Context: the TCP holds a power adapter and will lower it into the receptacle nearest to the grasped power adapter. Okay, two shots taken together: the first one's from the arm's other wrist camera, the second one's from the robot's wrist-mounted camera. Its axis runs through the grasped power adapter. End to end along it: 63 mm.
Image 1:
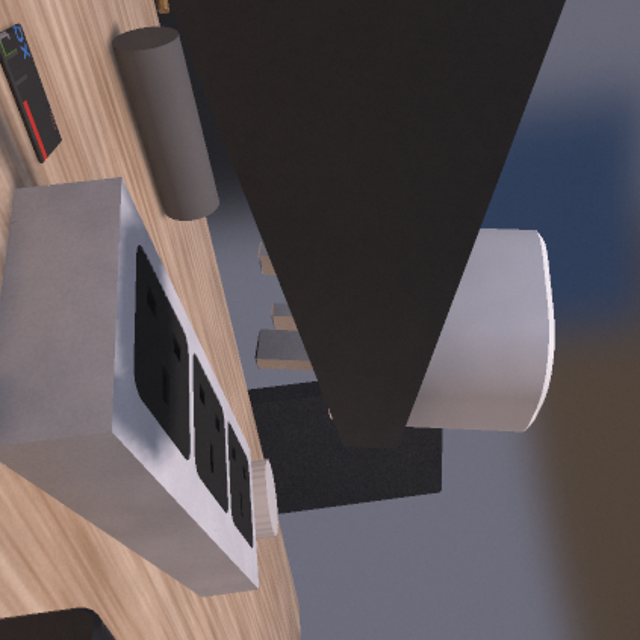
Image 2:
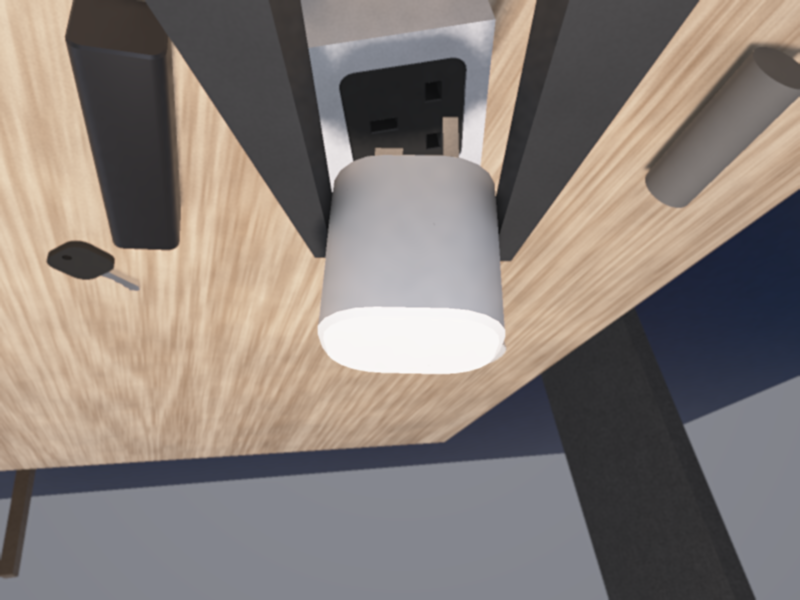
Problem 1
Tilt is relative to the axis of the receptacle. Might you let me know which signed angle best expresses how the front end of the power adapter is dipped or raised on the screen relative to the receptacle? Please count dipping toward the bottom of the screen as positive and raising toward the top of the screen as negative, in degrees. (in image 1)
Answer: -9°
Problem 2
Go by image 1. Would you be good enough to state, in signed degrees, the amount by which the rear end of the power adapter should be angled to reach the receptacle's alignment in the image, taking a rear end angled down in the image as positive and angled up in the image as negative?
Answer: -9°
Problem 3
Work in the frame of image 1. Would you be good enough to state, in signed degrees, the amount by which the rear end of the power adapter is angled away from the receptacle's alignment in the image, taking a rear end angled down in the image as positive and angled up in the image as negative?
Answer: +9°
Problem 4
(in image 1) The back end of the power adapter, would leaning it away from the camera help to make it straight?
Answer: Yes
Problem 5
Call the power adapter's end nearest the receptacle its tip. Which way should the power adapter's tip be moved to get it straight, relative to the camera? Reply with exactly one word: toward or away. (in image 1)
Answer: toward
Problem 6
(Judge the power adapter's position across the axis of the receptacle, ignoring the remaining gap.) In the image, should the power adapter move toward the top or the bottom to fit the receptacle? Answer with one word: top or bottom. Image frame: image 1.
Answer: bottom
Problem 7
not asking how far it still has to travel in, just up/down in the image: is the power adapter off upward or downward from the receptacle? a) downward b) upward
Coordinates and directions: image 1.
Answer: b
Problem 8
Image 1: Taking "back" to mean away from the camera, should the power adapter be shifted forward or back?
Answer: back
